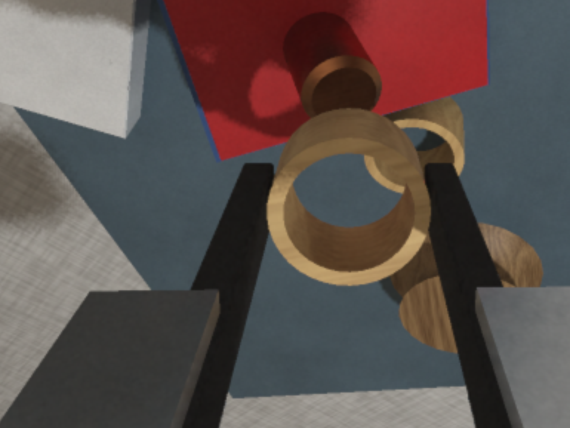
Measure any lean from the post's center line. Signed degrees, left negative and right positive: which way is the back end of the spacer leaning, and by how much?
-8.4°

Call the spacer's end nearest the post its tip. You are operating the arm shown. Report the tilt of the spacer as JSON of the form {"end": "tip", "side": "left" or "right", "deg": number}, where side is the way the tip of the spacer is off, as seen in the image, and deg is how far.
{"end": "tip", "side": "right", "deg": 8.4}

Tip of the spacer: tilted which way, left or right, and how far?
8.4° to the right

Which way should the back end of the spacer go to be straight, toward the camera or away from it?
Away from the camera, by 20.3°.

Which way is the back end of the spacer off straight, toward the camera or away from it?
Toward the camera, by 20.3°.

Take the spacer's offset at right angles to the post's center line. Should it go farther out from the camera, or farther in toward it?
Farther in toward the camera, 12 mm.

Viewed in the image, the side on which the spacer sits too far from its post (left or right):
Left

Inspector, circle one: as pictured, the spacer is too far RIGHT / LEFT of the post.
Left

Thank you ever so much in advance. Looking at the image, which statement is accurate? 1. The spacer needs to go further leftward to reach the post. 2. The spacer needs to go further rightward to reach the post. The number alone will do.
2
